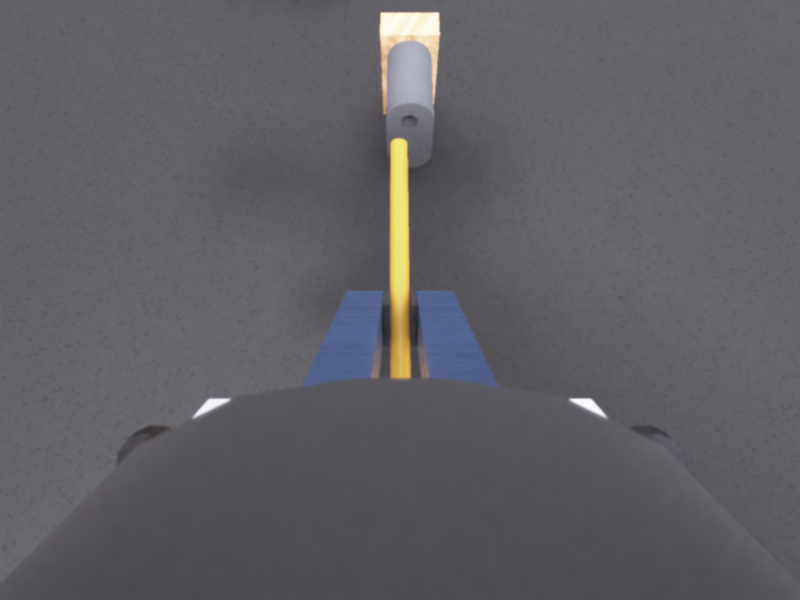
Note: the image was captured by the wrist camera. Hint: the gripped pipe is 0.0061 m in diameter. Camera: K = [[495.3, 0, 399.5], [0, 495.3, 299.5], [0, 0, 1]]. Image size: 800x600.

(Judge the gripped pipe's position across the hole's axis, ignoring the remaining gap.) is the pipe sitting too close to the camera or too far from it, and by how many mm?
too far from the camera, 2.0 mm
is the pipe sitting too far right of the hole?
no
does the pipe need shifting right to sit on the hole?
yes
